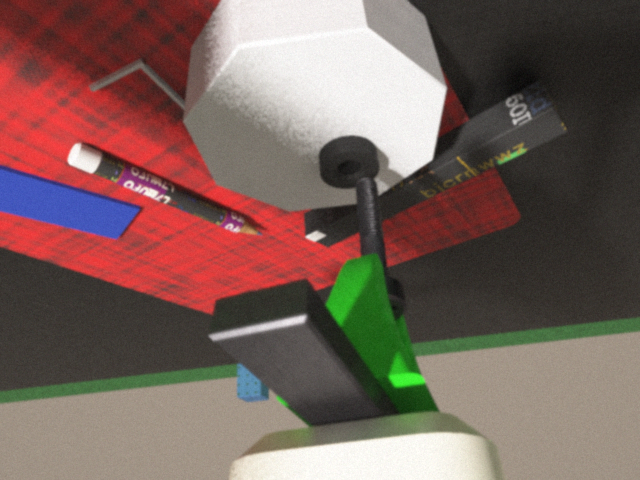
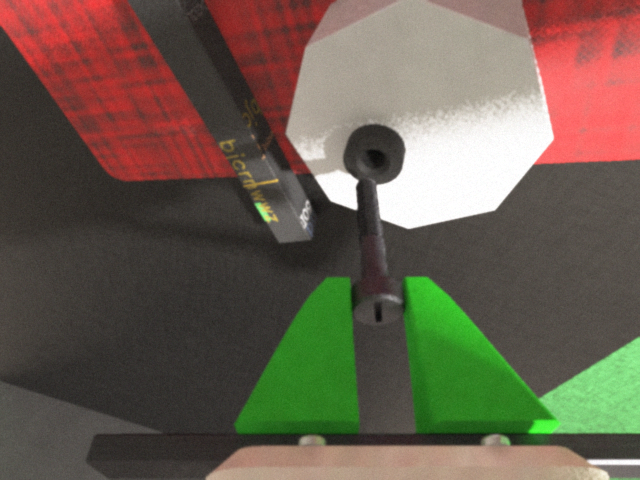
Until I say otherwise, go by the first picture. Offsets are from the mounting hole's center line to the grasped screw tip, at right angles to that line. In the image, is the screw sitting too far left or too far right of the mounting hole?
Right

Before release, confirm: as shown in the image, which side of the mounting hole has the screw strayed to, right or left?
Right

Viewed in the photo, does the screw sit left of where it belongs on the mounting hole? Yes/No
No

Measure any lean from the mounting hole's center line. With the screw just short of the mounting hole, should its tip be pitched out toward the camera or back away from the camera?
Out toward the camera

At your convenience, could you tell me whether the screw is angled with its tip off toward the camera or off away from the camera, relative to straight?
Away

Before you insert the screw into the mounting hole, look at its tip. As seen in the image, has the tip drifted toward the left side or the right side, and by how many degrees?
The right side, 2 degrees

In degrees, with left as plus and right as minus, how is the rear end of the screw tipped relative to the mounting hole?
+2°

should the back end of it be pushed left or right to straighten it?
right
